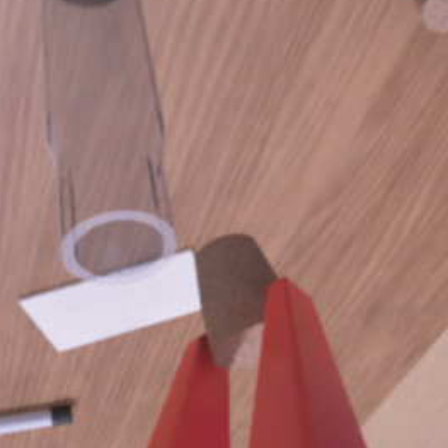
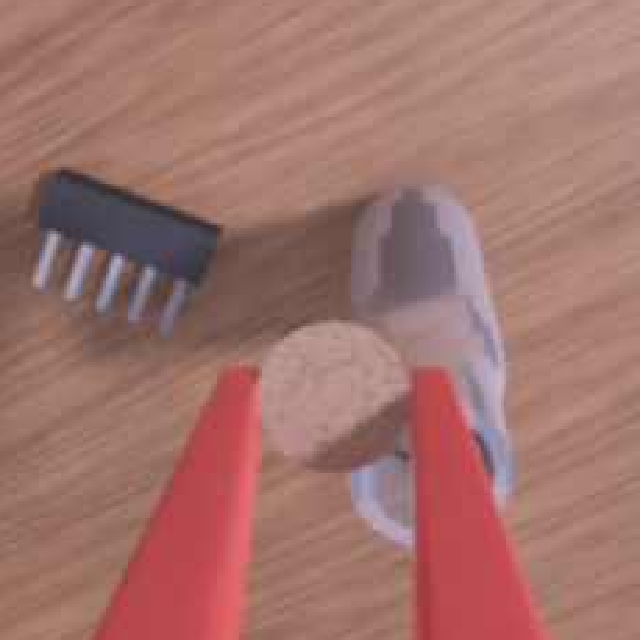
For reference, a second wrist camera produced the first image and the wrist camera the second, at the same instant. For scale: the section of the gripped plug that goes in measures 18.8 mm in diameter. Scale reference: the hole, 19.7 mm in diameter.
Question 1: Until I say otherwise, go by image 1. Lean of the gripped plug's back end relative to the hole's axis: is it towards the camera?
No
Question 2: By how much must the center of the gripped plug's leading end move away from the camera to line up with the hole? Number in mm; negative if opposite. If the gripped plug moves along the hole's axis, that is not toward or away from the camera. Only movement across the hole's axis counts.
-6.5
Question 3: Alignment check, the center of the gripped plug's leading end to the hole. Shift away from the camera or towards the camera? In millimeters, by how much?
Towards, 6.5 mm
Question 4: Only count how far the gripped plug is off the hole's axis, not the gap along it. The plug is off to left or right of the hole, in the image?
Right
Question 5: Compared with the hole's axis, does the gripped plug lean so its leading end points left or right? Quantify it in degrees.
Left, 6°
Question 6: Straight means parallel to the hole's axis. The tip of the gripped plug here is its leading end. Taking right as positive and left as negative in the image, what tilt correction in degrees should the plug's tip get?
6°
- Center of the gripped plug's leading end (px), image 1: [225, 253]
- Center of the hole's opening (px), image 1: [120, 249]
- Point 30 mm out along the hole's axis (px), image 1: [133, 368]
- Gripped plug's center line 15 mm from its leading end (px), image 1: [245, 308]
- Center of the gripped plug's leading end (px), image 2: [342, 353]
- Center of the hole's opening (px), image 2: [430, 473]
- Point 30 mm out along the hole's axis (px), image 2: [437, 583]
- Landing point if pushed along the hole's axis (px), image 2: [343, 350]
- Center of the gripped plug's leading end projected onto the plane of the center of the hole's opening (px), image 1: [224, 249]
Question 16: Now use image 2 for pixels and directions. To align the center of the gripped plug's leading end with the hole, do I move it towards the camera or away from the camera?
Away
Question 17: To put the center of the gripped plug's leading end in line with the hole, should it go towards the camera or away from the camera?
Away
